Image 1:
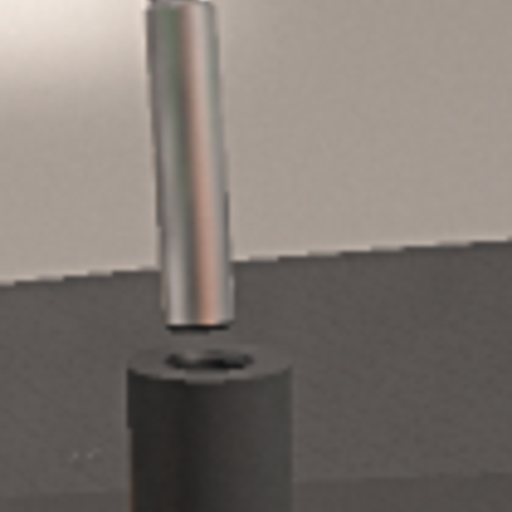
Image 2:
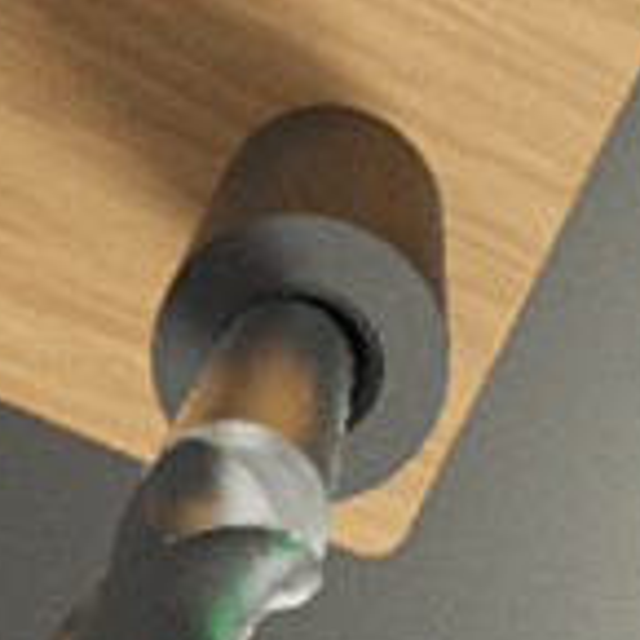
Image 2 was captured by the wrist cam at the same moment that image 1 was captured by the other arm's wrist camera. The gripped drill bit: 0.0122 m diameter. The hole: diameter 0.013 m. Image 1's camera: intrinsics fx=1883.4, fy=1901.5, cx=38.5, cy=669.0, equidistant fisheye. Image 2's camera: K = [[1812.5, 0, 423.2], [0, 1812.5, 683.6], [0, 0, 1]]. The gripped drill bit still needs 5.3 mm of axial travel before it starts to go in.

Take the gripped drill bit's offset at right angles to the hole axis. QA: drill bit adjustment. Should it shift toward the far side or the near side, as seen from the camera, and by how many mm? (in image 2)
Far side, 1.3 mm

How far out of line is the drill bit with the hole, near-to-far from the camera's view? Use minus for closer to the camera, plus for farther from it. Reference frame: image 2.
-1.3 mm

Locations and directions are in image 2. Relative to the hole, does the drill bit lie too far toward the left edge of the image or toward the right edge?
It lies too far toward the left edge.

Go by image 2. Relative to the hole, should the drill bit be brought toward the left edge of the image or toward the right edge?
It should be brought toward the right edge.

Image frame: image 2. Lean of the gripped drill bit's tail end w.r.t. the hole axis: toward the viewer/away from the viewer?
toward

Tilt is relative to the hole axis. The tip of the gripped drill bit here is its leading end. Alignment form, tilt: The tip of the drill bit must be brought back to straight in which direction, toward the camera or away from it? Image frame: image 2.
The tip must be brought back 7° toward the camera.

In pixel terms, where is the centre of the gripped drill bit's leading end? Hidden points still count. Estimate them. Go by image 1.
[199, 328]

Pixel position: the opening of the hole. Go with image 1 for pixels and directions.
[209, 360]

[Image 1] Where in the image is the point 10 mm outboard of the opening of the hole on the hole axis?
[208, 302]

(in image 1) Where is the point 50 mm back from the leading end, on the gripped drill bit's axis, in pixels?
[181, 30]

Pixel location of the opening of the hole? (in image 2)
[300, 365]

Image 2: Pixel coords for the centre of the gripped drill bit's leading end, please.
[285, 366]

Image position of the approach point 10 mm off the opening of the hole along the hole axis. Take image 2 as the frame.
[293, 399]

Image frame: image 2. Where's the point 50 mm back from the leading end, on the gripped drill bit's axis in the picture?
[237, 502]

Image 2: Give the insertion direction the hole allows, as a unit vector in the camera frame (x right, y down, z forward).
[0.00, -0.45, 0.89]

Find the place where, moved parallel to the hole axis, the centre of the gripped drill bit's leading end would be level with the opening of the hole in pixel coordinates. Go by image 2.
[289, 349]

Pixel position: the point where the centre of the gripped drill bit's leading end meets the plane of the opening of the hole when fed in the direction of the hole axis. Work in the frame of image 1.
[200, 359]

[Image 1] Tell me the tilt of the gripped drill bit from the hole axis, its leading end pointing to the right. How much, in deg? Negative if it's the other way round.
2

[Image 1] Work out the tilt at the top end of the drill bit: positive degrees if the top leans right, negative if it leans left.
-2°

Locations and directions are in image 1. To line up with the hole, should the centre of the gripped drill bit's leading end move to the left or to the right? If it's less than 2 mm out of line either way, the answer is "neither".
neither

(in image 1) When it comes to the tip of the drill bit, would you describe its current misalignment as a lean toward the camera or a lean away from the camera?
Toward

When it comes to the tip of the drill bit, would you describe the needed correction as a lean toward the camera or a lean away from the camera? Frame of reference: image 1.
Away
